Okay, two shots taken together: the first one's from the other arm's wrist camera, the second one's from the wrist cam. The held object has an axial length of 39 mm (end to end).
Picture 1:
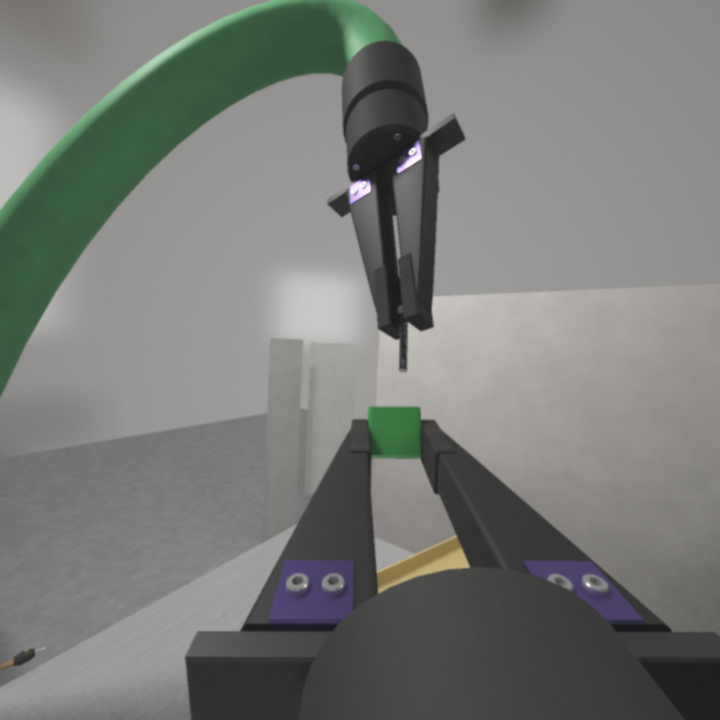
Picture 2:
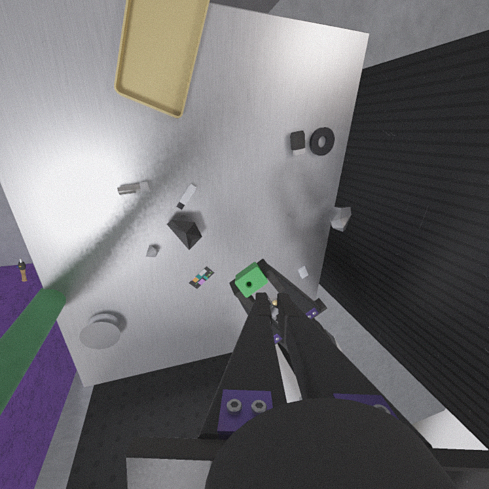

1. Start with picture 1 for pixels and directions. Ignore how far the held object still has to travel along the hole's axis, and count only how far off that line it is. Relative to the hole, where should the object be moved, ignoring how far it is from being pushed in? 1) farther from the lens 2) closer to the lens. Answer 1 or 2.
1
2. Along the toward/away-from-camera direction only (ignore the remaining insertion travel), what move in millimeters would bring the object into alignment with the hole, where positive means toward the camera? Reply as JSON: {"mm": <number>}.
{"mm": -9}
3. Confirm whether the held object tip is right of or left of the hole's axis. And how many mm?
9 mm right
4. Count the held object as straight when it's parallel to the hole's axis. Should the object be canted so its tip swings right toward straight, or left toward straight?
Right
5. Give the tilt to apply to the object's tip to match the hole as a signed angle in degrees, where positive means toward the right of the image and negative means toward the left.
+3.4°
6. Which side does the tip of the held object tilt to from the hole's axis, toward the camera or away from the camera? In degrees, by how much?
1.7° away
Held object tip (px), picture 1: [402, 371]
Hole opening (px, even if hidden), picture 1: [387, 410]
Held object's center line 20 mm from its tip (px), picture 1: [403, 337]
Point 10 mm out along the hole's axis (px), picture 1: [386, 393]
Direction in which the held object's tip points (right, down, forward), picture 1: [-0.06, 0.95, -0.32]
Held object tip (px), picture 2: [264, 294]
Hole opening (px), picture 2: [249, 284]
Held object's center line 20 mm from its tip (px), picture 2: [268, 302]
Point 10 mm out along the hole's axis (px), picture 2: [249, 287]
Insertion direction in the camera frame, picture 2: [-0.04, -0.14, 0.99]
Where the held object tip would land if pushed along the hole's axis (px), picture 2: [261, 287]
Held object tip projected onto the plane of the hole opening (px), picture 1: [404, 406]
